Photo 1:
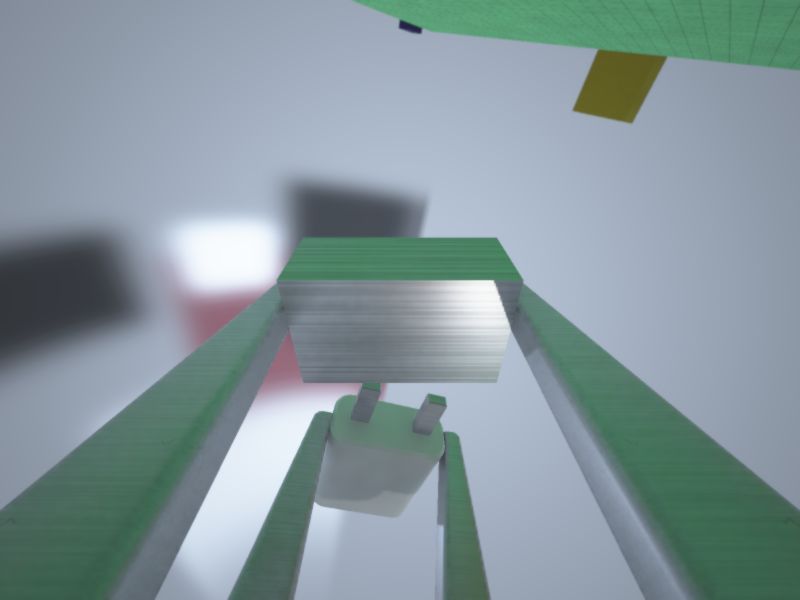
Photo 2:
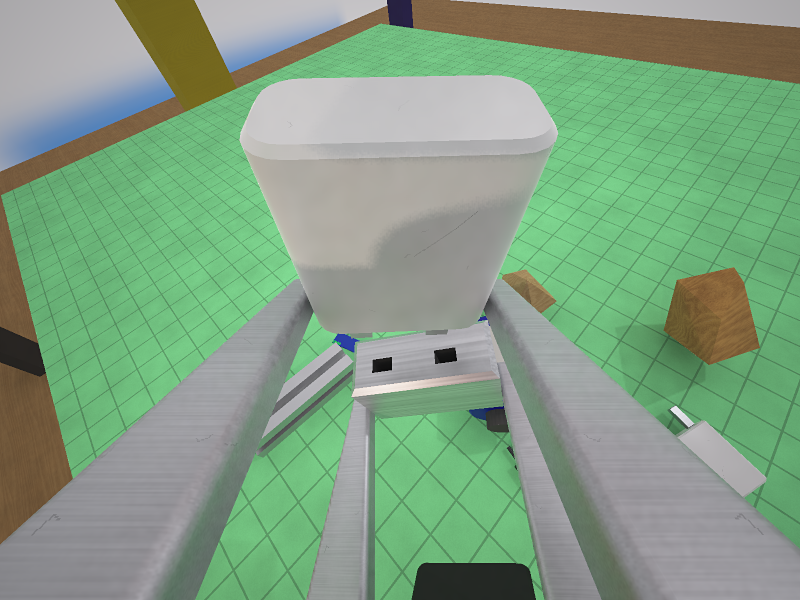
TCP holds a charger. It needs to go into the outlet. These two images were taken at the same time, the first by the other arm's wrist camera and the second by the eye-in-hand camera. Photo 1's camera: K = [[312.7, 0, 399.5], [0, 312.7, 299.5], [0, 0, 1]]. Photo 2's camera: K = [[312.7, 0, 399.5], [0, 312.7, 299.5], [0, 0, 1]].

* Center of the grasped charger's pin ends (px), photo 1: (405, 391)
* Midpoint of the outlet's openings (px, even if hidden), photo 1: (406, 361)
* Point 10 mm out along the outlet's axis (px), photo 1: (406, 385)
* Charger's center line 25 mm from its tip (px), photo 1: (384, 436)
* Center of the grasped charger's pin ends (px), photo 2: (398, 331)
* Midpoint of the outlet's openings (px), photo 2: (412, 360)
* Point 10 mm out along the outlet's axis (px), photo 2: (404, 347)
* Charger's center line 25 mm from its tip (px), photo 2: (399, 280)
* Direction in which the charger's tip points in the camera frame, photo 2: [0.00, 0.55, 0.83]
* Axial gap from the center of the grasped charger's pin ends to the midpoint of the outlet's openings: 1.62 cm
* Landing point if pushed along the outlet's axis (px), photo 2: (412, 353)
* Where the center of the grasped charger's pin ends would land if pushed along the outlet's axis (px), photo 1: (406, 355)
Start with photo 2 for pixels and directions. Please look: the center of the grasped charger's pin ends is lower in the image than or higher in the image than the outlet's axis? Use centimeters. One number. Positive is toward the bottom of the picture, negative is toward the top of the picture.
-0.26
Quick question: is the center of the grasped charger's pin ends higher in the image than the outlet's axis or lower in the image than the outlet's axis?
Higher
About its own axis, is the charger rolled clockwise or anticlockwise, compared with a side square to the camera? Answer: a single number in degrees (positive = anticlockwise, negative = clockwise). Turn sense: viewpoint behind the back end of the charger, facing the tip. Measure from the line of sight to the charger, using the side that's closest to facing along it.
2.7
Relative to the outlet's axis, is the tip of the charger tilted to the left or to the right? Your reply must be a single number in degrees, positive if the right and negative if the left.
-17.1
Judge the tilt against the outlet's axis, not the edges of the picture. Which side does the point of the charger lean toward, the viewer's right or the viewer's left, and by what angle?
The viewer's left, 17.1°
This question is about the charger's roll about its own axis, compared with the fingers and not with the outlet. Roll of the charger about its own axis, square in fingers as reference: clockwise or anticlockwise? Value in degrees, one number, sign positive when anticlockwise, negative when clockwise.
2.7
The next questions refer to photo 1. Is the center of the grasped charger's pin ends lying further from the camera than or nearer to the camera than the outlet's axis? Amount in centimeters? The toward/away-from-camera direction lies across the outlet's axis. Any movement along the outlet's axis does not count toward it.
Further, 0.26 cm
